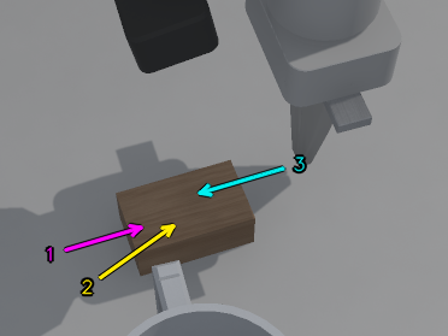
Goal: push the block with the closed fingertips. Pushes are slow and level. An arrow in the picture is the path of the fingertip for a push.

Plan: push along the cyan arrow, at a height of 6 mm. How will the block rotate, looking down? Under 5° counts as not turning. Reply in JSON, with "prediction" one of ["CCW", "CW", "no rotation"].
{"prediction": "CCW"}
